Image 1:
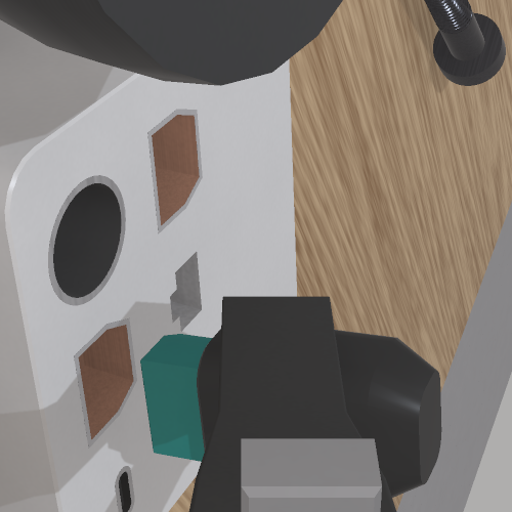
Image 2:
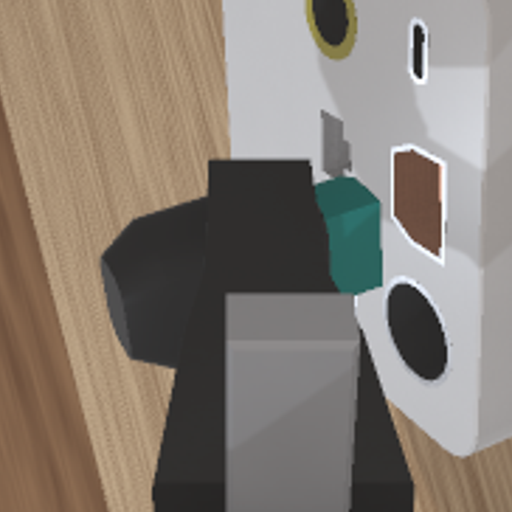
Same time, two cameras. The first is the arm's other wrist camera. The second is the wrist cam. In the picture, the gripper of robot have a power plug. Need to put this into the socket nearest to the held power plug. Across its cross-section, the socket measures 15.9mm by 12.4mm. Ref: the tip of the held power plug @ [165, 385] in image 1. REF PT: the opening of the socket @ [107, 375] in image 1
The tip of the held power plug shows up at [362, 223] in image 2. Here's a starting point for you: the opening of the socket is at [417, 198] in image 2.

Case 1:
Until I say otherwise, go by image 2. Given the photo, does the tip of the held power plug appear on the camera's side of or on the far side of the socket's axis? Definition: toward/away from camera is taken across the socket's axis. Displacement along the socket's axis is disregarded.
far side
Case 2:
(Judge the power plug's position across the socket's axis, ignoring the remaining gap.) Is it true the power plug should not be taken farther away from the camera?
Yes
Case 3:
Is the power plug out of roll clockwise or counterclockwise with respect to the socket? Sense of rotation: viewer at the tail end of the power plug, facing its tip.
clockwise
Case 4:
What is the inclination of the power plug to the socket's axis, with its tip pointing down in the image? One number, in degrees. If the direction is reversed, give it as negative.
-1
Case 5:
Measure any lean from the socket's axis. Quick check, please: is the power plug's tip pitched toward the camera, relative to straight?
Yes
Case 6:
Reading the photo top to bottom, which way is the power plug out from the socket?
Toward the bottom
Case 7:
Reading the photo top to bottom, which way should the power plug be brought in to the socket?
Toward the top
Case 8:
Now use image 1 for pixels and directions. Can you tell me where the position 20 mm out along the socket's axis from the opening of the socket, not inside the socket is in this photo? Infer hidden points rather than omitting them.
[222, 412]
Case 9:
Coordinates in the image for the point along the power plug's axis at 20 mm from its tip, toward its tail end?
[290, 405]
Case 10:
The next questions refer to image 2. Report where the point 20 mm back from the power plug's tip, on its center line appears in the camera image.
[244, 263]
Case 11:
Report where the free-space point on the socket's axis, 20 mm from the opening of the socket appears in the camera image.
[308, 231]
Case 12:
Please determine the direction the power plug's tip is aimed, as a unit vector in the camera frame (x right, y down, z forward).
[0.91, -0.27, 0.31]
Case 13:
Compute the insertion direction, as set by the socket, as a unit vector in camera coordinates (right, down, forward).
[0.88, -0.21, 0.42]
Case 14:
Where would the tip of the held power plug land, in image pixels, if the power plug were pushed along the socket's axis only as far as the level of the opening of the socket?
[416, 206]
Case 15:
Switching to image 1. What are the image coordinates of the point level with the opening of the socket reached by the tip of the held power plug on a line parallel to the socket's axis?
[107, 367]
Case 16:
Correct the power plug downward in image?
Yes
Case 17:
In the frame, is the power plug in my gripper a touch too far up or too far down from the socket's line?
up
